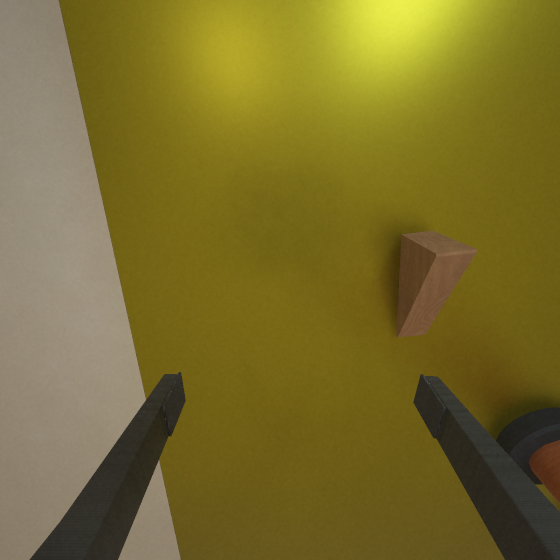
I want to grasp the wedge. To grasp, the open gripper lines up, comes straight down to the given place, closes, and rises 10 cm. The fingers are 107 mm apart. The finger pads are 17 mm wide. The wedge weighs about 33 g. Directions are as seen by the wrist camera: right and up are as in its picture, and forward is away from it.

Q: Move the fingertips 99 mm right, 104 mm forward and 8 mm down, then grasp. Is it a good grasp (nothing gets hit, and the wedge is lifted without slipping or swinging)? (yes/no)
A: no

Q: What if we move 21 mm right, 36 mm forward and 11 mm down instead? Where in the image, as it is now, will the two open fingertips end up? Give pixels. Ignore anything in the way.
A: (240, 381) and (421, 382)

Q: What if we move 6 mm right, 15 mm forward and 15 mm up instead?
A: (205, 346) and (412, 347)

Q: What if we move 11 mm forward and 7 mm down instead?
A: (191, 392) and (405, 393)

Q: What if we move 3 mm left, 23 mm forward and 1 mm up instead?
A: (193, 367) and (390, 368)

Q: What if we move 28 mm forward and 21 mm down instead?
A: (201, 403) and (391, 405)

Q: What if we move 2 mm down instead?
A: (183, 389) and (416, 391)

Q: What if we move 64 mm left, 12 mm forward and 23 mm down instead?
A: (65, 421) and (277, 423)
